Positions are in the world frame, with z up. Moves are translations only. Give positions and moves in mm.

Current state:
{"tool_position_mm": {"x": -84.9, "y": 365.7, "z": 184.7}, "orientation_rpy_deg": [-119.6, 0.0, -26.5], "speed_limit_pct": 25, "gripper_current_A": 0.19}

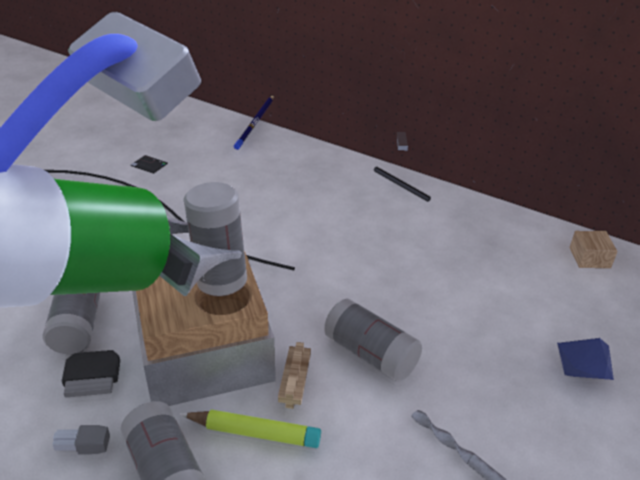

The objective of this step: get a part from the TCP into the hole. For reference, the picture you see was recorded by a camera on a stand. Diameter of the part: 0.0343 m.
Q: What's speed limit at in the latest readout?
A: 25%

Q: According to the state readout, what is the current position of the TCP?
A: {"x": -84.9, "y": 365.7, "z": 184.7}
